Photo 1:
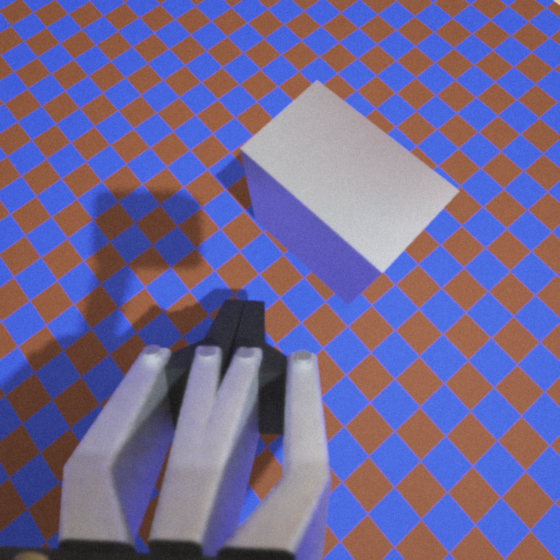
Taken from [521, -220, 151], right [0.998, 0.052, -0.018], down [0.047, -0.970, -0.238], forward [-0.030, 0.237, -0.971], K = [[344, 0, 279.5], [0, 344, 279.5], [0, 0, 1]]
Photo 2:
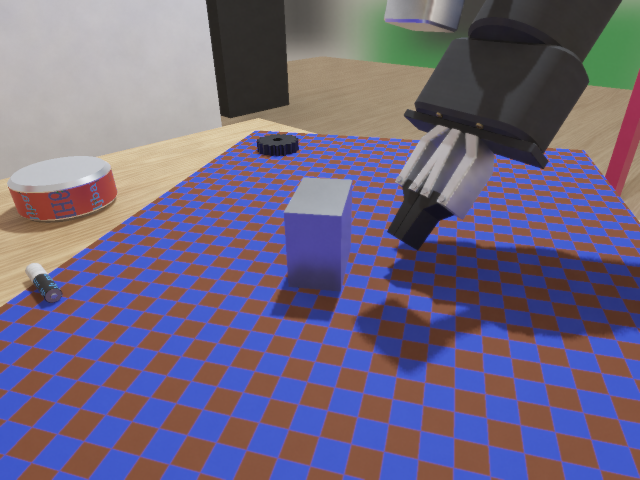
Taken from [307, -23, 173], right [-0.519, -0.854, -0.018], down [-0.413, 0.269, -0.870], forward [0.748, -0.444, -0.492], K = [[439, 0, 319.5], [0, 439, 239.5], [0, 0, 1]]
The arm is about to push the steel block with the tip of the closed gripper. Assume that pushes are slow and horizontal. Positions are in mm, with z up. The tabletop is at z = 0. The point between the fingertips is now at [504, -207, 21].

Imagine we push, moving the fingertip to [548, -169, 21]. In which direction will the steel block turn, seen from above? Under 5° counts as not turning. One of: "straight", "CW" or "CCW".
CCW

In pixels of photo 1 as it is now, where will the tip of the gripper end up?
[360, 237]

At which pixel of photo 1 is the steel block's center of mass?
[334, 208]

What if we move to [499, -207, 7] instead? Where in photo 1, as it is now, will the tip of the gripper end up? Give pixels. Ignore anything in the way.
[236, 329]
